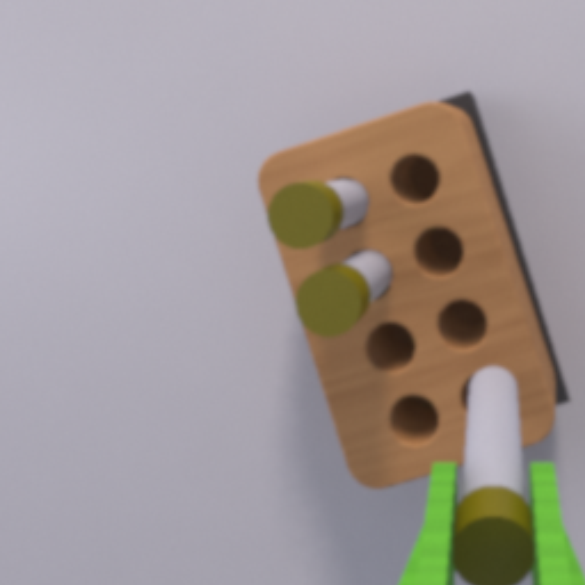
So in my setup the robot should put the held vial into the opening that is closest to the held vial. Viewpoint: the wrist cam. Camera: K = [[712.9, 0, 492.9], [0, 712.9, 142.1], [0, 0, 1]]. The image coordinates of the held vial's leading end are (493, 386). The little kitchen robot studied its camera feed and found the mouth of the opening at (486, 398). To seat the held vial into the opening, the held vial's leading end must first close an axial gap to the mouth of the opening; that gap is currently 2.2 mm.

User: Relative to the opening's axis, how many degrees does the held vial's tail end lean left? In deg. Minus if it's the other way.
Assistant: -6
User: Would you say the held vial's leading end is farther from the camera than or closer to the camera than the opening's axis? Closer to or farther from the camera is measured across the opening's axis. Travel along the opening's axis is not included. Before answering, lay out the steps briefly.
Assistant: Leading end at (493, 386), opening at (486, 398)
Gap along the axis ≈ 2.2 mm
Pushed straight in, it lands at (494, 383)
Its miss has a component of 16.8 px closer to the camera
Scale that way ≈ 4.56 px/mm
Offset = 16.8 / 4.56 = 3.7 mm
Answer: closer
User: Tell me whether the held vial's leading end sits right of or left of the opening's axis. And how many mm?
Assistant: right, 0.9 mm
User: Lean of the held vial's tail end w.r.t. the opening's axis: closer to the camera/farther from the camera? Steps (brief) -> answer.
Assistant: Leading end at (493, 386)
30 mm back along its center line: (493, 471)
If it were straight, that would be at (479, 446)
The difference has a component of 22.1 px farther from the camera
At about 5.74 px/mm, that's 22.1 / 5.74 = 3.9 mm
Its tail end leans asin(3.9 / 30) = 7° that way, so its leading end points closer to the camera
Answer: farther
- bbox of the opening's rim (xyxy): [461, 373, 511, 423]
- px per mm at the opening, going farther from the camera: 4.6
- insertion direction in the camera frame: [0.08, 0.00, 1.00]
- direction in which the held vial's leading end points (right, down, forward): [0.00, -0.15, 0.99]
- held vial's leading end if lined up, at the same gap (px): (485, 402)
